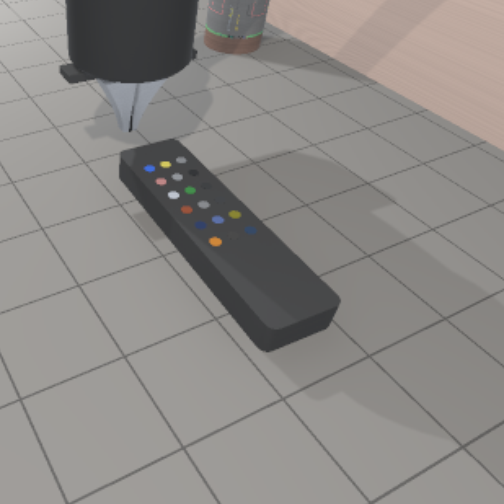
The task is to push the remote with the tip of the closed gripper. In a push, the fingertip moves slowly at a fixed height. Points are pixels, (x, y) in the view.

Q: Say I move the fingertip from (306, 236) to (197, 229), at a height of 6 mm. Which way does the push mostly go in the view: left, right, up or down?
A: left

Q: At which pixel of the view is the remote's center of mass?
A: (211, 228)

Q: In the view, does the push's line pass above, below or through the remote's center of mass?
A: Through it

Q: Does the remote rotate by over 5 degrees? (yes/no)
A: no
